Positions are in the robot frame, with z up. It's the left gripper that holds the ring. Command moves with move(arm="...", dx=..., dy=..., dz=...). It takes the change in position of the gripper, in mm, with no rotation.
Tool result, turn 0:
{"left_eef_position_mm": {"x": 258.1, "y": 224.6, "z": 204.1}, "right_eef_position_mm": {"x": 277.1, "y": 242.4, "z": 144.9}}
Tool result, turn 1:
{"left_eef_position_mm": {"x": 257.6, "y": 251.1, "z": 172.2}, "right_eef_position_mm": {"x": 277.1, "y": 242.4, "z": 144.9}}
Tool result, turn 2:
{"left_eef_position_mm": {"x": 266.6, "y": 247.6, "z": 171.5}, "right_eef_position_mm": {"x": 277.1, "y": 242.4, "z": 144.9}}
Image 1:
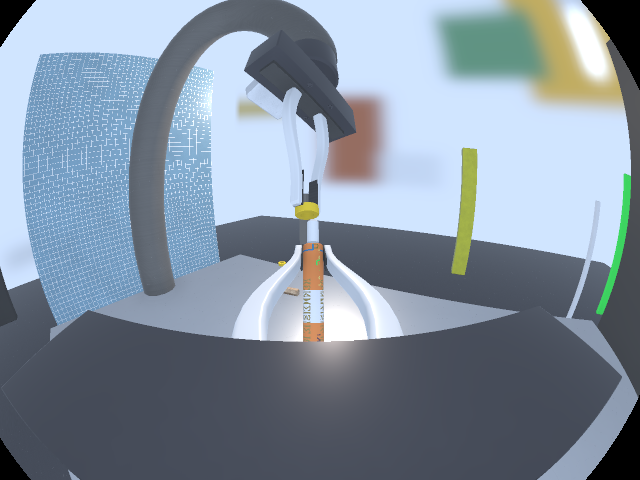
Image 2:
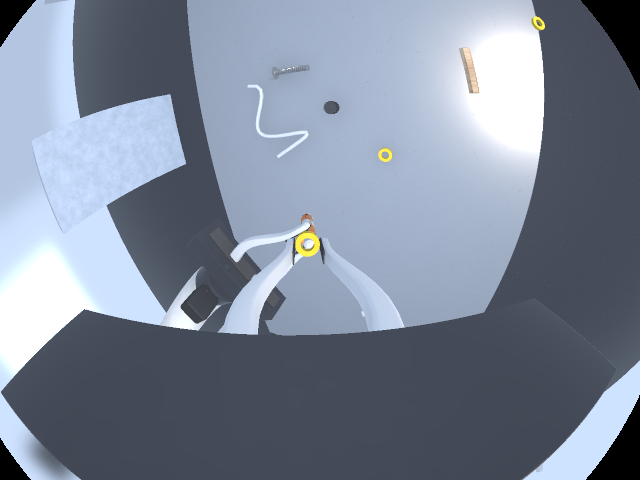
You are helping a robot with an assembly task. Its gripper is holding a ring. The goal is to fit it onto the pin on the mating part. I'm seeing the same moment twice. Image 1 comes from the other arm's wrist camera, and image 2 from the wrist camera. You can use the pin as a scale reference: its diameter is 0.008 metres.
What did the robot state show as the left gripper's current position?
{"x": 266.6, "y": 247.6, "z": 171.5}

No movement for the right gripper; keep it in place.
move(arm="right", dx=0.0, dy=0.0, dz=0.0)
